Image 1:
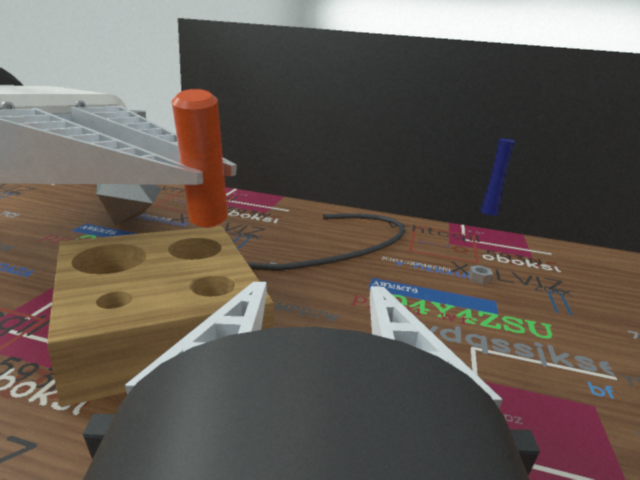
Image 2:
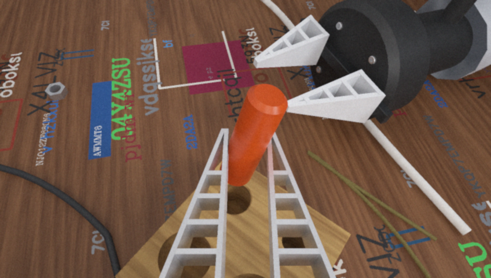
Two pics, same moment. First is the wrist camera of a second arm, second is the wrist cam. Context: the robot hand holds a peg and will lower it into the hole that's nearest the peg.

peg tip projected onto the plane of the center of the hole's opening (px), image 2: (233, 200)
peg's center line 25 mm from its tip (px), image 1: (202, 166)
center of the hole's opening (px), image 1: (213, 284)
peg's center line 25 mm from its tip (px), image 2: (248, 142)
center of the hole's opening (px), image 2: (234, 197)

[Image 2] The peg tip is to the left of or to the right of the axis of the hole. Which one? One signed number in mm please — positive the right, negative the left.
-0.1
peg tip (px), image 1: (209, 219)

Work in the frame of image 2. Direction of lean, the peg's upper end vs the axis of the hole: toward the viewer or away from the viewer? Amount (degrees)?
6 degrees away

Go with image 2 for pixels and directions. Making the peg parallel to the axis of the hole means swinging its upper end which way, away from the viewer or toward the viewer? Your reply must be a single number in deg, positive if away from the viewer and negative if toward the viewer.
-6
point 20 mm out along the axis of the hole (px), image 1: (212, 244)

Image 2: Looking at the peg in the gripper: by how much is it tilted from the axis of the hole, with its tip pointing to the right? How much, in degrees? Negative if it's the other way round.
-13

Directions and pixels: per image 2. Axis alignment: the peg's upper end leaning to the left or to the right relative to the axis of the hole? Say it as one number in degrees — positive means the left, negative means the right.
-13
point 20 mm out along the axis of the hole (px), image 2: (234, 181)

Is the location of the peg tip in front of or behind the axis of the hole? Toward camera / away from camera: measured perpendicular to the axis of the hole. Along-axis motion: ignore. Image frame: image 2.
in front
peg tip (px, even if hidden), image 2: (234, 174)
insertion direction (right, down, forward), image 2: [-0.05, 0.57, 0.82]
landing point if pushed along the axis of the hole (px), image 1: (210, 283)
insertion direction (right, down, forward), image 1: [-0.08, 0.91, 0.40]

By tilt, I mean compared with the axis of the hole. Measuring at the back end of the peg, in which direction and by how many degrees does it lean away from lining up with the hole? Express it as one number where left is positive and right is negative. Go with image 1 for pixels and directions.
+4°
